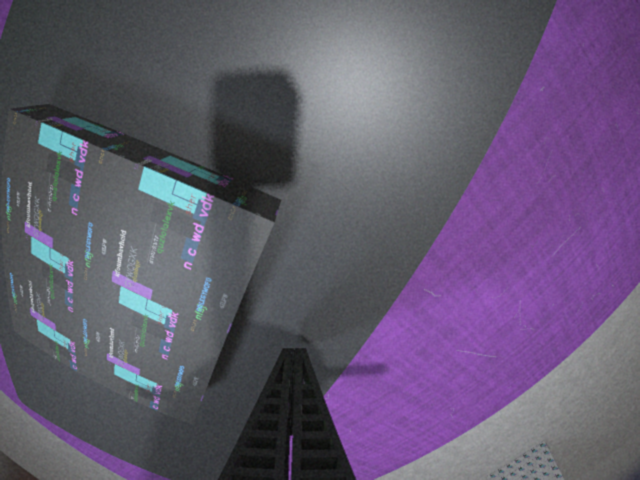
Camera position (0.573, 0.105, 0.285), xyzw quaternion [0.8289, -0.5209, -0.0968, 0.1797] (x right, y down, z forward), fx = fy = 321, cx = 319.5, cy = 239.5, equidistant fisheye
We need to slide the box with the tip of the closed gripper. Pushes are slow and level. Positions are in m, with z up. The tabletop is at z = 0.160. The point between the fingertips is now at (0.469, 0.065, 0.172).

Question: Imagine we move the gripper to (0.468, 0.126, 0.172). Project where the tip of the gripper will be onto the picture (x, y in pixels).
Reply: (175, 311)

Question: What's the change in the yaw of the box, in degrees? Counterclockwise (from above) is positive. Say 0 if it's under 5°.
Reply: 0

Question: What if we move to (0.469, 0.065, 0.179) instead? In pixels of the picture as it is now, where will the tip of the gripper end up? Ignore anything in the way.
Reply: (294, 367)

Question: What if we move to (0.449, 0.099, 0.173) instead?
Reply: (216, 361)
